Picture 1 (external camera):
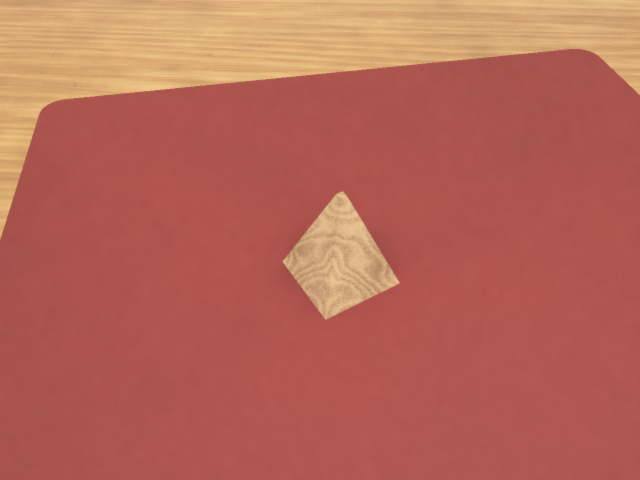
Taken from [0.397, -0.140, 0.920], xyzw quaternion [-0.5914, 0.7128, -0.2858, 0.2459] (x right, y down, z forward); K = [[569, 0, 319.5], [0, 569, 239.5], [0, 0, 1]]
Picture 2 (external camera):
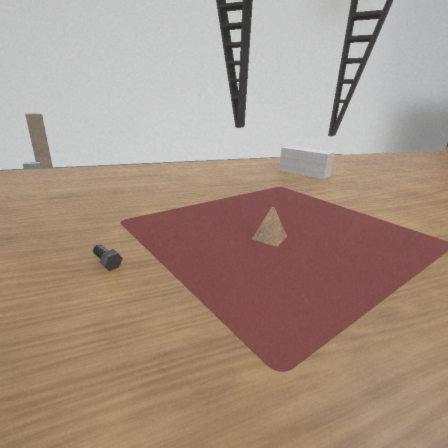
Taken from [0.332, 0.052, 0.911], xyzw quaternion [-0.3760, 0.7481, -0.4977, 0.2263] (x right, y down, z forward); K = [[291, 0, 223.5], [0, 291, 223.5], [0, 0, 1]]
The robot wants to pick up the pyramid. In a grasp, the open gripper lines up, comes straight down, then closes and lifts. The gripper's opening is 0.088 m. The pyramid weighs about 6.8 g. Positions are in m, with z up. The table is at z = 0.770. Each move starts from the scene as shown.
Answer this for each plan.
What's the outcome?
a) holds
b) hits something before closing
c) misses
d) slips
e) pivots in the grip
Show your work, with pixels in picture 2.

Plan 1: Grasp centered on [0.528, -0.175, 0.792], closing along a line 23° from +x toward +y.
Open fingertips: [237, 208] and [313, 226]
Their height above the table: 0.022 m
Way in: clear.
The fingers overlap it by 0.013 m from their tips.
Width at the pads: 0.012 m
Once gripped, the pads press on it about 20° from head-on.
Weight: about 6.8 g
Center of mass: [270, 229], 0.003 m horizontally from the middle of where it's gripped
The pads can hold that.
Answer: a

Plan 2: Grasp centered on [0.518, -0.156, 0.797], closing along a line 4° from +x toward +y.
Open fingertips: [237, 207] and [304, 234]
Their height above the table: 0.027 m
Way in: clear.
Between the pads: nothing. They close 0.002 m to the side of it.
Answer: c
